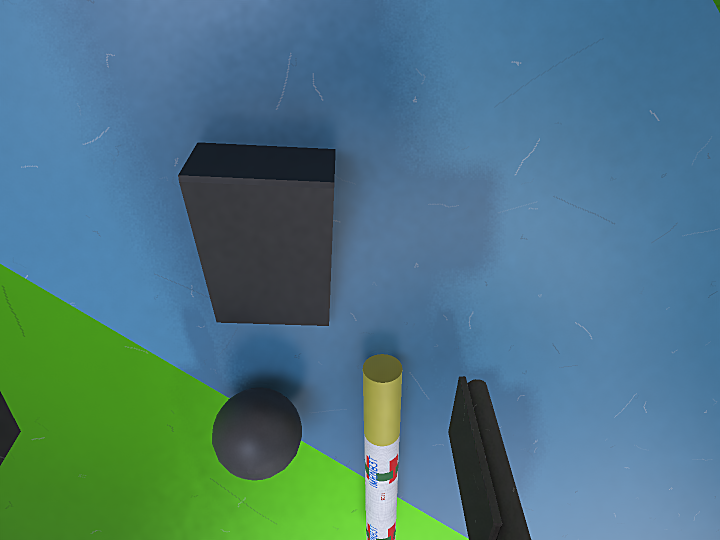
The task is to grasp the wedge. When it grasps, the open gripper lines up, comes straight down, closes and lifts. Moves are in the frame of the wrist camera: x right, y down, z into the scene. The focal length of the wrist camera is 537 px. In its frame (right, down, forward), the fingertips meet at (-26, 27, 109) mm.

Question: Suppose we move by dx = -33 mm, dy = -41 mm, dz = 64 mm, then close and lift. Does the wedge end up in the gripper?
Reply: No

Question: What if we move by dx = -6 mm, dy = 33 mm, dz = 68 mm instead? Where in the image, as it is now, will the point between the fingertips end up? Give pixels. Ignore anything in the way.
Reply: (264, 453)
